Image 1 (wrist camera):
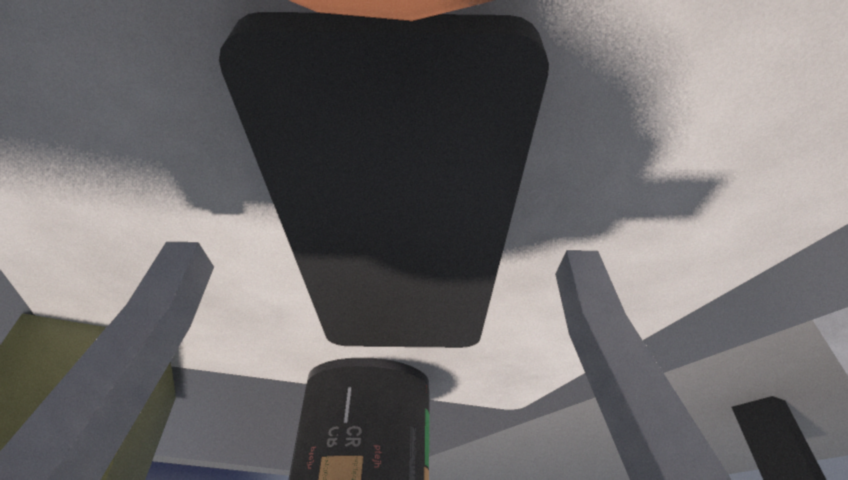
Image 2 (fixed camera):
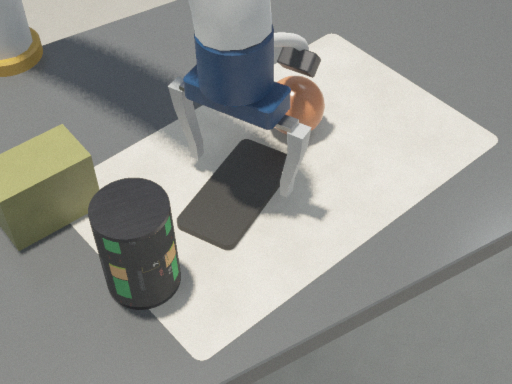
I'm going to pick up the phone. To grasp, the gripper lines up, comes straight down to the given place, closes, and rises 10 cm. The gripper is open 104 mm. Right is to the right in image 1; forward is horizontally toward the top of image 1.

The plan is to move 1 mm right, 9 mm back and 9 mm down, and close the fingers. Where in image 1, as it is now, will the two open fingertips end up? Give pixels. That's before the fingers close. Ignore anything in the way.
[231, 249] and [551, 256]

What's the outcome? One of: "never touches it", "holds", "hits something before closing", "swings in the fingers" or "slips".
never touches it
